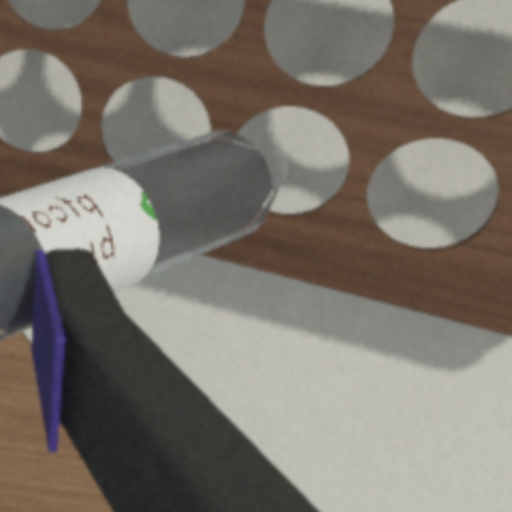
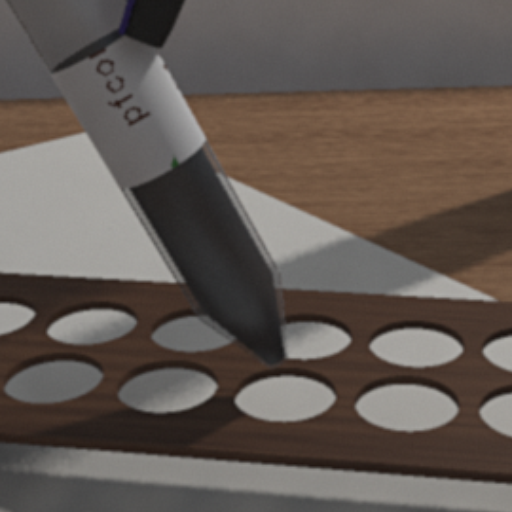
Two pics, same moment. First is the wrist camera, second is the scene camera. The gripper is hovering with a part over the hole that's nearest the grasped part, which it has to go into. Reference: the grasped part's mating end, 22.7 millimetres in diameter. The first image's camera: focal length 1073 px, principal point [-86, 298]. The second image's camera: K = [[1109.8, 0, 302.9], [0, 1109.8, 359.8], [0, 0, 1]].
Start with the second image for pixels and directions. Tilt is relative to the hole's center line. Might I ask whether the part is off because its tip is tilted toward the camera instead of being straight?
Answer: Yes
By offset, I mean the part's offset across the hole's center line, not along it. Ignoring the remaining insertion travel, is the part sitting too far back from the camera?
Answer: Yes.
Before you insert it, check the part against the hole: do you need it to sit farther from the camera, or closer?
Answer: Closer
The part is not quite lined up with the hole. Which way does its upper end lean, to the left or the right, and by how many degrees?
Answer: To the left, 26°
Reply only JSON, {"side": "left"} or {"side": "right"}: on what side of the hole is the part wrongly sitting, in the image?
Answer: {"side": "left"}
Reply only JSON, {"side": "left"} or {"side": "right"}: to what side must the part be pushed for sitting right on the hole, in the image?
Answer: {"side": "right"}
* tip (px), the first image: [277, 165]
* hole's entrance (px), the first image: [287, 163]
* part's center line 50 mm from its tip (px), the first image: [134, 218]
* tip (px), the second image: [278, 361]
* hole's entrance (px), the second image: [285, 393]
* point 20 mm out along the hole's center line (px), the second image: [283, 323]
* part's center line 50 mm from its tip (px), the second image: [178, 190]
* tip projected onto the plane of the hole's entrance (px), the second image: [278, 389]
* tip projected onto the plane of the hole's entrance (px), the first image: [280, 154]
